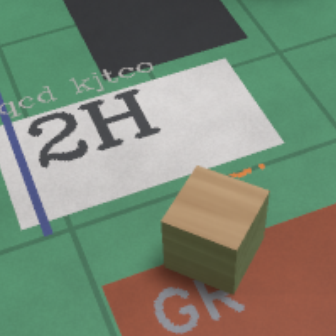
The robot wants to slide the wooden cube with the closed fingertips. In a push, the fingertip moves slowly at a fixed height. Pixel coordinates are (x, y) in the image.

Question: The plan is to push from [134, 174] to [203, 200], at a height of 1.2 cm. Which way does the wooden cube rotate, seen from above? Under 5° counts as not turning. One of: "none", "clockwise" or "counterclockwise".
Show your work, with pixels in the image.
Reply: In the image, it goes mostly right.
The center of mass is at [215, 230].
The push's line passes above the center of mass.
Pushing right, above the center of mass, turns it clockwise.
Answer: clockwise
